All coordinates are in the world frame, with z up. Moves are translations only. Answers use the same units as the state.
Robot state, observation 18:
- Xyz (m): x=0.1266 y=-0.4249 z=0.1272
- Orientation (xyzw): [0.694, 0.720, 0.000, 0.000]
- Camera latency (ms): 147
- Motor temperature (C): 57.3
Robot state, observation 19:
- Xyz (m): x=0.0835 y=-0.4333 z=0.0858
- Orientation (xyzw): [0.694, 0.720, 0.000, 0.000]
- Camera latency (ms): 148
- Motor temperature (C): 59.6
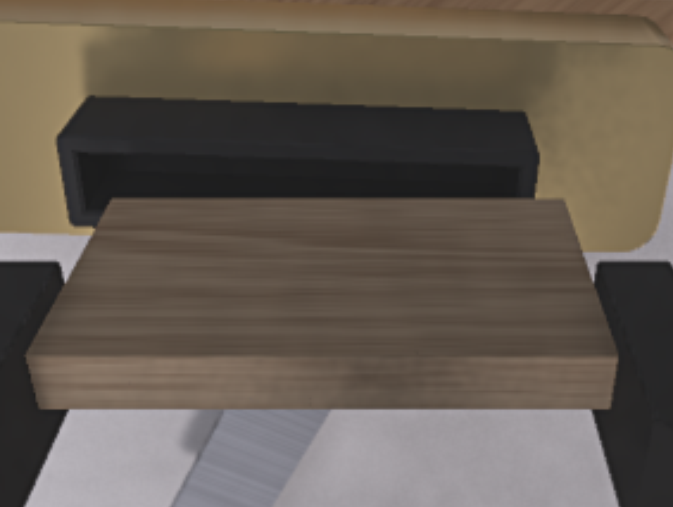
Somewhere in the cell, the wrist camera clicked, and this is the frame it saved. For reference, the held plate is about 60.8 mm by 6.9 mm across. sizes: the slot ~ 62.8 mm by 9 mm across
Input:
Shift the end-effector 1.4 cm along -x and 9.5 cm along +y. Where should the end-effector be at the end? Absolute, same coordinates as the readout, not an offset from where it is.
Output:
x=0.0695 y=-0.3383 z=0.0858
